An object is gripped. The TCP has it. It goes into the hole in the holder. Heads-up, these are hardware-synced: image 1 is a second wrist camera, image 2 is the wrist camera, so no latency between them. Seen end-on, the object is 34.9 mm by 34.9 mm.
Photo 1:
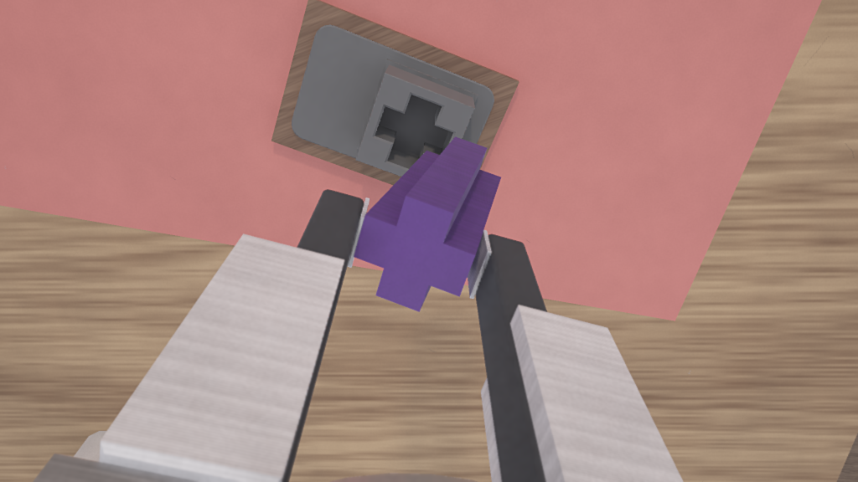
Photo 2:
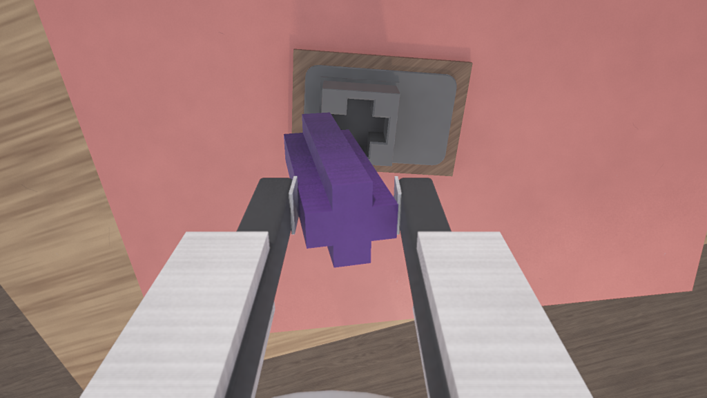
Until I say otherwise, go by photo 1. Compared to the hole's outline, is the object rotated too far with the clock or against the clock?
against
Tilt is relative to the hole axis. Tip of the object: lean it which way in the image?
Left
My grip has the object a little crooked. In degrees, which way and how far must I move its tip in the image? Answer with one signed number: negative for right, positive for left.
11°
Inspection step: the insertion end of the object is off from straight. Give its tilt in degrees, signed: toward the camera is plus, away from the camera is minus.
-4°
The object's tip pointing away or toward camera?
away
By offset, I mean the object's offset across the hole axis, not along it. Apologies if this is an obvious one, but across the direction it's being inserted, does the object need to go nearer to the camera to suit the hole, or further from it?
nearer
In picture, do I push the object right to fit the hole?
No
